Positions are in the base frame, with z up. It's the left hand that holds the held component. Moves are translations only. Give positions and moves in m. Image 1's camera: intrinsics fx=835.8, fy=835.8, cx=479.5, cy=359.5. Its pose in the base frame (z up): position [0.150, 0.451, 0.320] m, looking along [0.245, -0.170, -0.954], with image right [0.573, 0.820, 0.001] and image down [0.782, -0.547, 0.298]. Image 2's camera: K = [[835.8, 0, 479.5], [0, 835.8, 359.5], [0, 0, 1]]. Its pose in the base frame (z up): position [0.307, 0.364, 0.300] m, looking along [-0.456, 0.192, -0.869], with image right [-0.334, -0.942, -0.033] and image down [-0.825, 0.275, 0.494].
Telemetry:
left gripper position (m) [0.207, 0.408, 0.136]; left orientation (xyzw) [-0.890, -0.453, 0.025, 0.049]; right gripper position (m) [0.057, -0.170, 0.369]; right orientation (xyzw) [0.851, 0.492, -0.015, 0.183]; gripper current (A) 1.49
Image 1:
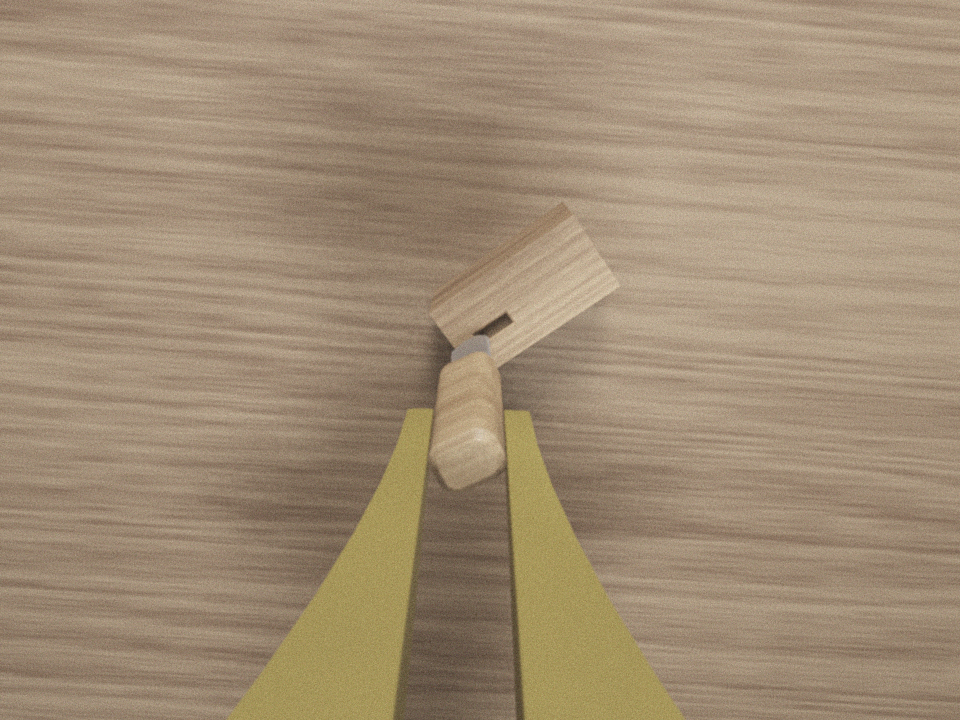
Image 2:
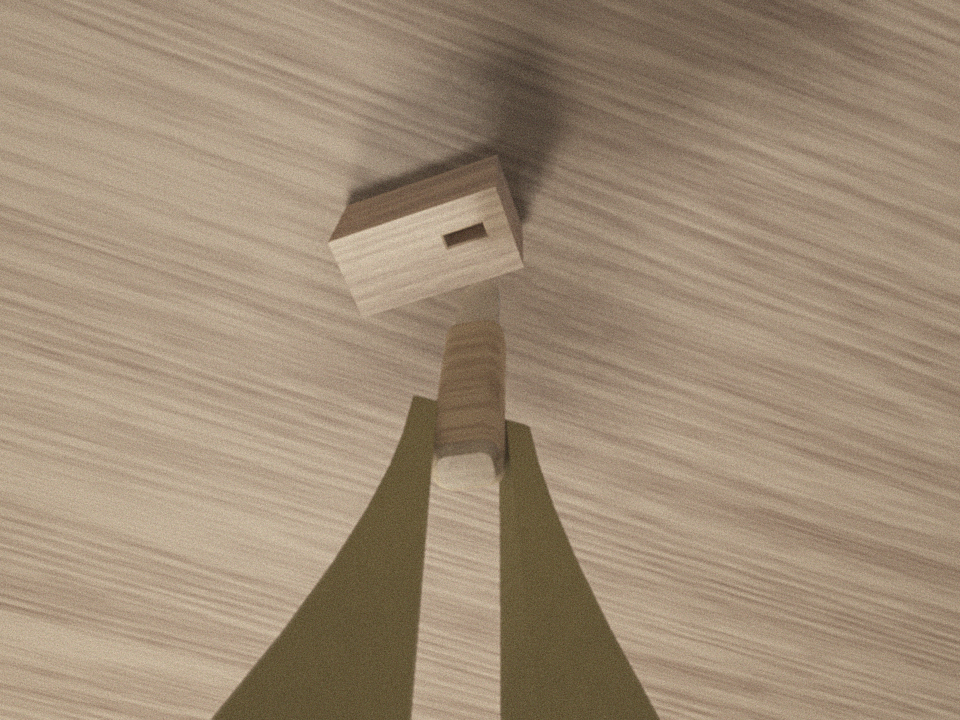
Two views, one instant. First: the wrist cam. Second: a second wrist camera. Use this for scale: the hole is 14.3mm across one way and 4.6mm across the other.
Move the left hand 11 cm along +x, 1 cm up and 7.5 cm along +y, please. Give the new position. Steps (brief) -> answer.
Now at [0.207, 0.408, 0.136]
Move by [0.110, 0.075, 0.010]
x: 0.207 + 0.110 = 0.317
y: 0.408 + 0.075 = 0.483
z: 0.136 + 0.010 = 0.146
Answer: [0.317, 0.483, 0.146]
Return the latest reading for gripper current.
1.49 A
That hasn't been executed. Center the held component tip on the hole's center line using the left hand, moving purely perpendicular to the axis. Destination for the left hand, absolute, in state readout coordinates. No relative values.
[0.214, 0.412, 0.136]
